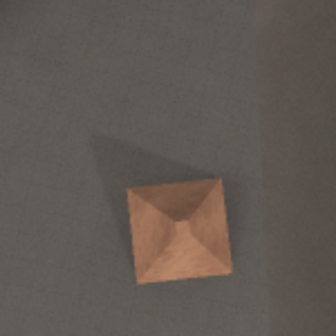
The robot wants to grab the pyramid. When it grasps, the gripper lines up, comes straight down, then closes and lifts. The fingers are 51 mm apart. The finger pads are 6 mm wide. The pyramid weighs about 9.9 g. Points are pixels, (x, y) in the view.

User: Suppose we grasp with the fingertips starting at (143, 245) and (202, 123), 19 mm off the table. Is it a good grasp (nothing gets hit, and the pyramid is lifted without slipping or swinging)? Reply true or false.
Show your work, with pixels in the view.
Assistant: Way in: clear.
The fingers overlap it by 5 mm from their tips.
They only catch its edge, so the first finger pushes it aside.
Answer: false
